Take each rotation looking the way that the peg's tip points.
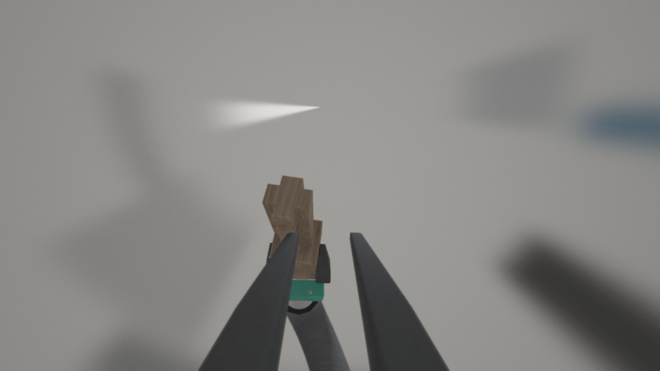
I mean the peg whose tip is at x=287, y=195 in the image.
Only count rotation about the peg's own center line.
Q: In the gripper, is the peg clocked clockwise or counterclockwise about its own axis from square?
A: Counterclockwise
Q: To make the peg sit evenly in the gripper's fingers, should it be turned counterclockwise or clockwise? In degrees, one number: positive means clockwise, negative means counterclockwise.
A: 8
